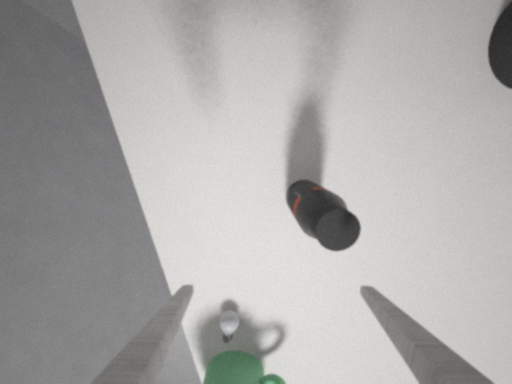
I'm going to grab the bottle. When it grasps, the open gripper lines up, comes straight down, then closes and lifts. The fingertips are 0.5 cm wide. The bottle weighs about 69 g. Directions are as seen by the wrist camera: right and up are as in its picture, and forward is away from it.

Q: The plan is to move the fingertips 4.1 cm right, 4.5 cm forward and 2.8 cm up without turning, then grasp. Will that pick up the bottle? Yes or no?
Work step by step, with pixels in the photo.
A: Open fingertips: (268, 220) and (383, 220)
Their height above the table: 7.2 cm
Way in: clear.
The fingers overlap it by 2.3 cm from their tips.
Width at the pads: 3.3 cm
Once gripped, the pads press on it about 25° from head-on.
Weight: about 69 g
Center of mass: (314, 207), 0.2 cm horizontally from the middle of where it's gripped
The pads can hold that.
Answer: Yes

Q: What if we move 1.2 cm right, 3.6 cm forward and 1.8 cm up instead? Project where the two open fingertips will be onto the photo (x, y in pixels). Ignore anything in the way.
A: (226, 236) and (349, 237)

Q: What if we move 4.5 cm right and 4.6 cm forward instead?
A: (273, 257) and (387, 258)

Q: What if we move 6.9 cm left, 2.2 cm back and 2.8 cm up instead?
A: (4, 244) and (216, 245)

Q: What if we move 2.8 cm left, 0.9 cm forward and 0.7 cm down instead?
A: (149, 293) and (301, 294)
